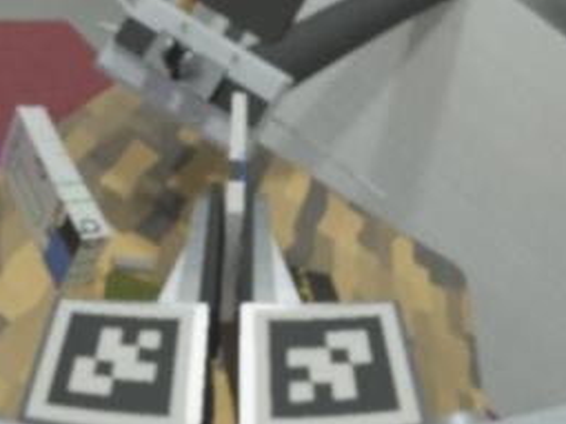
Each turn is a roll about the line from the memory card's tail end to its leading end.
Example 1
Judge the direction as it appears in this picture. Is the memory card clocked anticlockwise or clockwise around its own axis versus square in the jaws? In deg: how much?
clockwise, 5°
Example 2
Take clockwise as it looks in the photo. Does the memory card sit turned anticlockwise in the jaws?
no
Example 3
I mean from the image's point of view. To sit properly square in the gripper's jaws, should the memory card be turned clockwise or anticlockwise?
anticlockwise
